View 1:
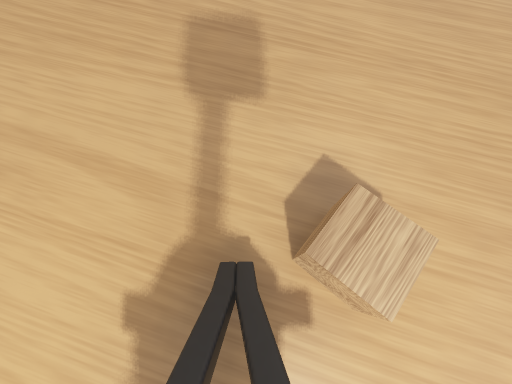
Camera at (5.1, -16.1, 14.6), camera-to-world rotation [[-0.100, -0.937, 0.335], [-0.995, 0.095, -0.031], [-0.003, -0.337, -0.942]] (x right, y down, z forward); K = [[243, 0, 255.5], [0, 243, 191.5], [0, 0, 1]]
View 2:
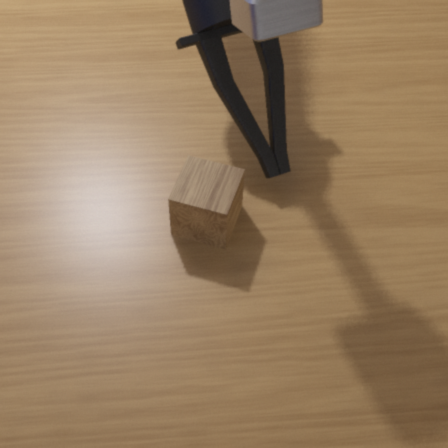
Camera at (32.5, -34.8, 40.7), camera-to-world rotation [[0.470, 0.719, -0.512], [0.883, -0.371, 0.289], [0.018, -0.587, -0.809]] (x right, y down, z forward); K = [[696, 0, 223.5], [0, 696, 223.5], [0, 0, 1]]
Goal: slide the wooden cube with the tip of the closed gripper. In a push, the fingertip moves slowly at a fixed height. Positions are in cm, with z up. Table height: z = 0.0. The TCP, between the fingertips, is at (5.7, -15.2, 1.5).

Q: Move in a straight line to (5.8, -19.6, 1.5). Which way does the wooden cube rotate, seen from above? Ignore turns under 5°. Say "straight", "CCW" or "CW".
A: straight

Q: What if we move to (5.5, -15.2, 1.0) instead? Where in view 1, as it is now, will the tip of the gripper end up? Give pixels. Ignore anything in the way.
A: (237, 272)

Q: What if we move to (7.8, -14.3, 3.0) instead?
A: (214, 223)
